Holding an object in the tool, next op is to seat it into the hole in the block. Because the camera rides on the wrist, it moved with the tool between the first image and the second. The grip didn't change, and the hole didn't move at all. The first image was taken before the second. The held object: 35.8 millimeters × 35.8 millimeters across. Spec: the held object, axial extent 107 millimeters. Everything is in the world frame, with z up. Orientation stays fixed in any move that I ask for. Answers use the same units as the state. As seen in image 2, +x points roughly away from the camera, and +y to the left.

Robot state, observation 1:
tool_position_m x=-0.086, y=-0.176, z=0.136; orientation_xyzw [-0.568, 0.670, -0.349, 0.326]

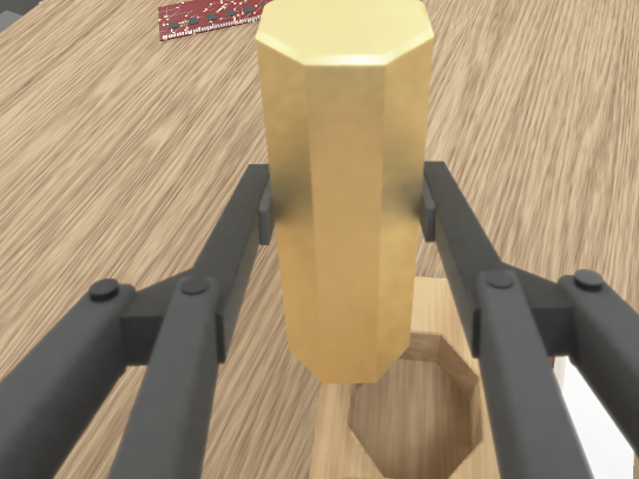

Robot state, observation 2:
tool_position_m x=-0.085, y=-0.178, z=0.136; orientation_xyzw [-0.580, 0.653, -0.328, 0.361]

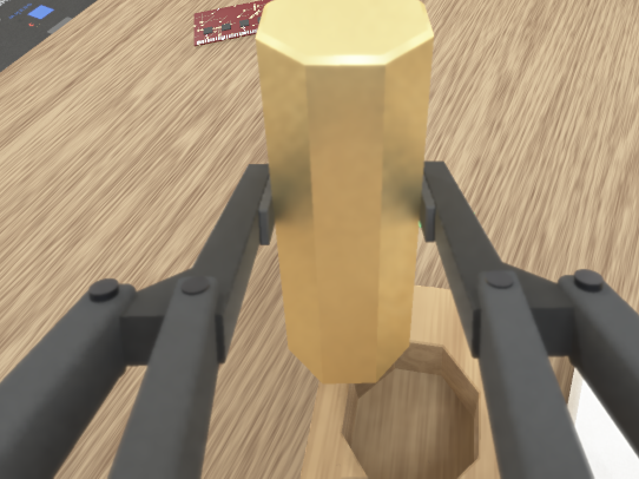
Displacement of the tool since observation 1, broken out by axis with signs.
x=0.001, y=-0.002, z=0.000

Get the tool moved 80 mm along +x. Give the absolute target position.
x=-0.005, y=-0.178, z=0.136
